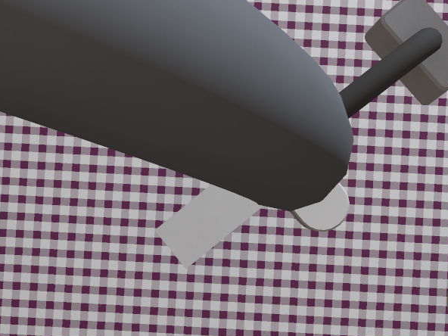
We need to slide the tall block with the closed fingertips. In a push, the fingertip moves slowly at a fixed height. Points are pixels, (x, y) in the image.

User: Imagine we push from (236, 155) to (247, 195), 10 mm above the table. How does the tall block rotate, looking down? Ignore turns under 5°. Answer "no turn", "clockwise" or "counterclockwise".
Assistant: clockwise
